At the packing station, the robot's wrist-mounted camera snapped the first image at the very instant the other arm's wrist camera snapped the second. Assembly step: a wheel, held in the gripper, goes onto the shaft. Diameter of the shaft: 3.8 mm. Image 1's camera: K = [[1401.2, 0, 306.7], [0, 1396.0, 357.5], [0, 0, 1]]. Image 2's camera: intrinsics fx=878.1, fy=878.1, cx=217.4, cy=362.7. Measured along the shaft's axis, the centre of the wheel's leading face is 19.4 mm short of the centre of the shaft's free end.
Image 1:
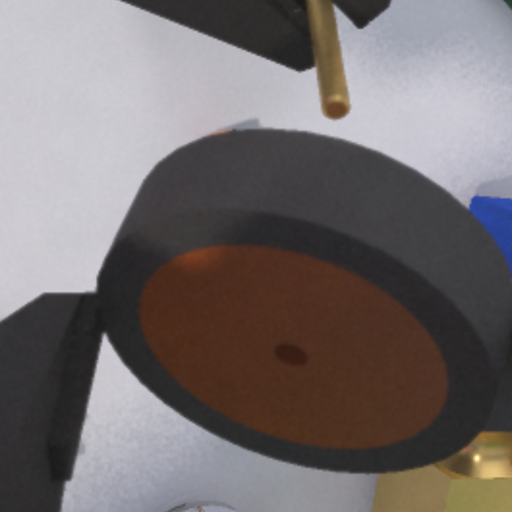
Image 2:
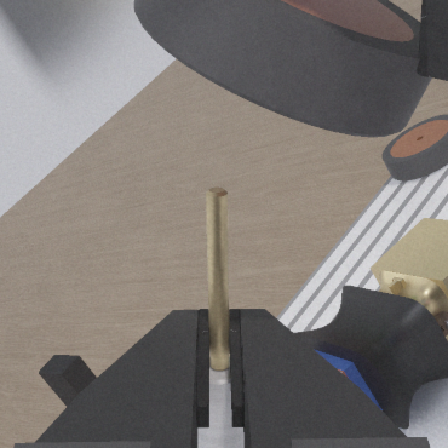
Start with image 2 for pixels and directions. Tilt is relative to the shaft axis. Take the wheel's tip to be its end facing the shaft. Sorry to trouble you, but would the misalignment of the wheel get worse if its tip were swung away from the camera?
Yes
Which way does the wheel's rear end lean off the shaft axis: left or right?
right
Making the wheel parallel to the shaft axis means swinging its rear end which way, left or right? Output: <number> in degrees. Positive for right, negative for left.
-23
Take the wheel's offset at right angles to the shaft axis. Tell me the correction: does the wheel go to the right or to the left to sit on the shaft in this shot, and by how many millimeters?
To the left, 9 millimeters
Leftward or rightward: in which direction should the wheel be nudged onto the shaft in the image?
Leftward
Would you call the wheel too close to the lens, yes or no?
No
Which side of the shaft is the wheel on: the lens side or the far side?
the far side
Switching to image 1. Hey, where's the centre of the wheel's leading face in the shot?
[321, 271]
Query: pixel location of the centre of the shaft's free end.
[336, 109]
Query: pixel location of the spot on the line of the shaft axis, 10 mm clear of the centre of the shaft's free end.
[343, 154]
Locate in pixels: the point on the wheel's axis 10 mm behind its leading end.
[298, 334]
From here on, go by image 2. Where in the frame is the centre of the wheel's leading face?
[272, 63]
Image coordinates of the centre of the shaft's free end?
[216, 189]
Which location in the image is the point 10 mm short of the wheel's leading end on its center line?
[297, 4]
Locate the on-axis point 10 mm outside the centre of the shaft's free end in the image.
[215, 131]
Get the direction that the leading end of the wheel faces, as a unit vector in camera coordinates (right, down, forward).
[-0.37, 0.75, 0.55]
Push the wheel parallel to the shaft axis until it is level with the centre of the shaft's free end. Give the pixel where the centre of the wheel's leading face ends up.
[270, 177]
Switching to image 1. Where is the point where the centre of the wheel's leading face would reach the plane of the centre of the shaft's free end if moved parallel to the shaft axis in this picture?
[310, 180]
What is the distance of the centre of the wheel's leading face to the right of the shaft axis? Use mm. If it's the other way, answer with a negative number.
-5
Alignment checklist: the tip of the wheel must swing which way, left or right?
left
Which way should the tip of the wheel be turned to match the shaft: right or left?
Left
